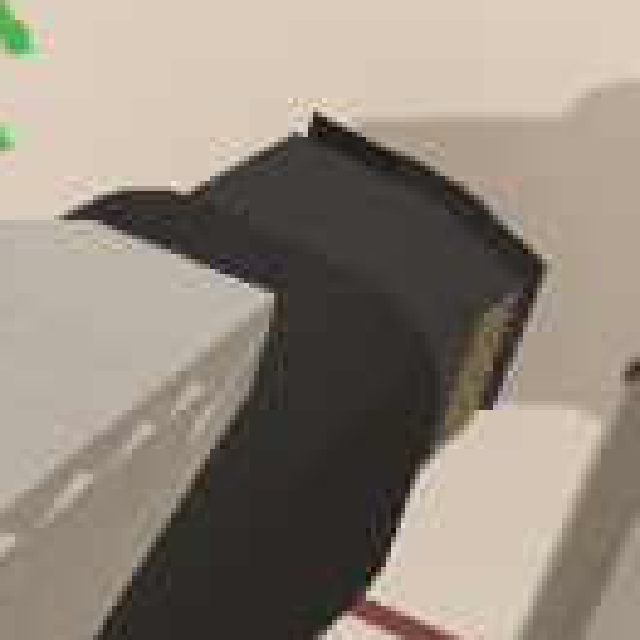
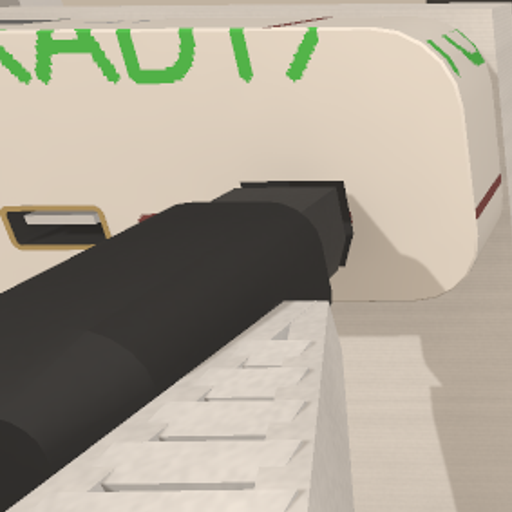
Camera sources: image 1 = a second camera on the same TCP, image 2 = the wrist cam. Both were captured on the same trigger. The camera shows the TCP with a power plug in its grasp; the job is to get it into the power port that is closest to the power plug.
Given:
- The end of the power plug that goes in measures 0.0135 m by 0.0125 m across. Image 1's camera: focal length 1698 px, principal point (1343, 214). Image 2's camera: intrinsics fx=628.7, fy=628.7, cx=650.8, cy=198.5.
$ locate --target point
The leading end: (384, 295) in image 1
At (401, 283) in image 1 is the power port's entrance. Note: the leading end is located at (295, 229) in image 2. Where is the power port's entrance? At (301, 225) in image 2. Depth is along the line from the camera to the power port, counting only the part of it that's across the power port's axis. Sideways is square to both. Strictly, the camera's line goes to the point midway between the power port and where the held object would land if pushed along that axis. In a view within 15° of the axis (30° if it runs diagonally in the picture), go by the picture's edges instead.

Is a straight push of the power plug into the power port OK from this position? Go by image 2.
Yes. It's lined up and straight, so push it straight in.

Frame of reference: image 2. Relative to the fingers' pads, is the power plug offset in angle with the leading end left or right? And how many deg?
0°
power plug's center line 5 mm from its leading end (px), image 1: (323, 340)
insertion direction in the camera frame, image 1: [0.07, -0.39, 0.92]
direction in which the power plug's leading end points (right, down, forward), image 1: [0.07, -0.39, 0.92]
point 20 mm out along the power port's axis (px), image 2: (209, 295)
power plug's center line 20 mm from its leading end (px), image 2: (199, 302)
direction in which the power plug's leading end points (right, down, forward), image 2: [-0.01, -0.35, 0.94]
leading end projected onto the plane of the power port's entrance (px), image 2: (301, 225)
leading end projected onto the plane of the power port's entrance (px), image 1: (401, 282)
